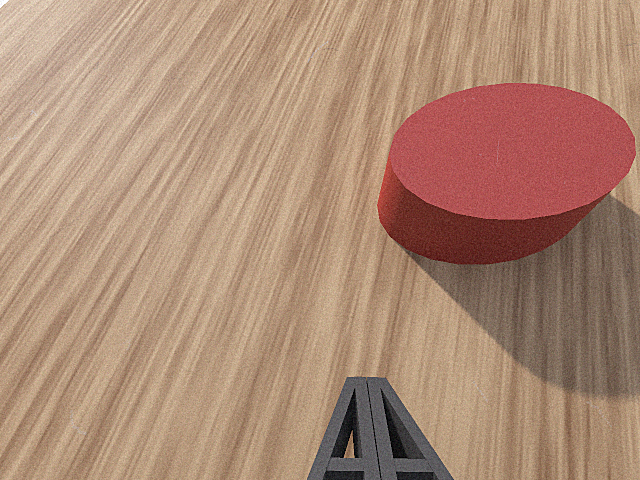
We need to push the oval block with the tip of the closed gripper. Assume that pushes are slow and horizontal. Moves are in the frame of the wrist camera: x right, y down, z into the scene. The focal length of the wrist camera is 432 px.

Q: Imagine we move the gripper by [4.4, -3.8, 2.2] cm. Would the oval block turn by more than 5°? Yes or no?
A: Yes
